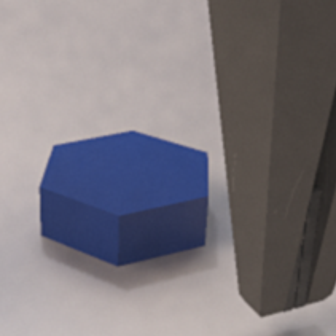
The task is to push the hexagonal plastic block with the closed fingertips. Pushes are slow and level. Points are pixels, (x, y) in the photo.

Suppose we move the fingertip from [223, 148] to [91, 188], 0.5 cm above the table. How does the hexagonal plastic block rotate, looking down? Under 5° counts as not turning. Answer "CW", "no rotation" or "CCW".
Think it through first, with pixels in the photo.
In the photo, it goes mostly left.
The center of mass is at [125, 193]. Projected to the push's height, it's at [125, 198].
The push's line passes above the center of mass.
Pushing left, above the center of mass, turns it counterclockwise.
Answer: CCW
